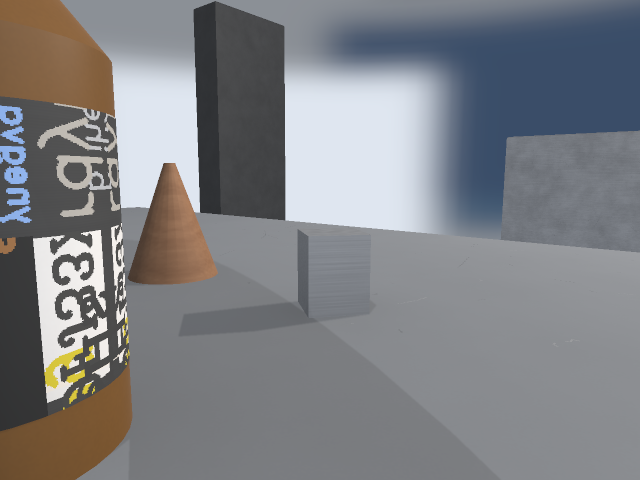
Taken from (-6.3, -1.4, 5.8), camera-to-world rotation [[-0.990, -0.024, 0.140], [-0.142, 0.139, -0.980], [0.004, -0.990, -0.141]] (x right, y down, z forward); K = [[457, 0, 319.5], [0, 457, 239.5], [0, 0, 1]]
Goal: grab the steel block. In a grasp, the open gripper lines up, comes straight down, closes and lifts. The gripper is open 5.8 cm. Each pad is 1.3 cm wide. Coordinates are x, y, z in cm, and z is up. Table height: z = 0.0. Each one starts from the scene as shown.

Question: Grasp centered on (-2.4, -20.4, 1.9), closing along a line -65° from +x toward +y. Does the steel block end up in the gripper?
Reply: Yes

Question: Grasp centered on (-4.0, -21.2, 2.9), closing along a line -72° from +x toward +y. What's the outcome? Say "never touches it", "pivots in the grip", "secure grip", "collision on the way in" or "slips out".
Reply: secure grip

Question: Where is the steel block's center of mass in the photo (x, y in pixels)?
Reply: (332, 270)

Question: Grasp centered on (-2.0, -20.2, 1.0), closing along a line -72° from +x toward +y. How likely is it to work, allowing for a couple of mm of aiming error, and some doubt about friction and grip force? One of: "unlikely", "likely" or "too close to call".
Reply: too close to call

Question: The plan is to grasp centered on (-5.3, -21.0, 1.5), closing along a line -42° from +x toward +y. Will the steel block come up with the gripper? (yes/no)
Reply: yes

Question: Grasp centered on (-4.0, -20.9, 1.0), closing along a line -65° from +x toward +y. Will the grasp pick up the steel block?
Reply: Yes.

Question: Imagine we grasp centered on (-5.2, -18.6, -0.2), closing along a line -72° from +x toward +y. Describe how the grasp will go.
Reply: A finger hits the steel block on the way in.

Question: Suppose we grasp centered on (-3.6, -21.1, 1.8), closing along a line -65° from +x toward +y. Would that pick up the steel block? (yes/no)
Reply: yes

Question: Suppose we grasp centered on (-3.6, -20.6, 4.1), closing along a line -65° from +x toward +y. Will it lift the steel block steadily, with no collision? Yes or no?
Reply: No

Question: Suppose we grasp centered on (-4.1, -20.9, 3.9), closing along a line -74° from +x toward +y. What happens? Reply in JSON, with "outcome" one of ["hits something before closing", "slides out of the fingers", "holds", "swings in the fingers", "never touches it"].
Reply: {"outcome": "never touches it"}
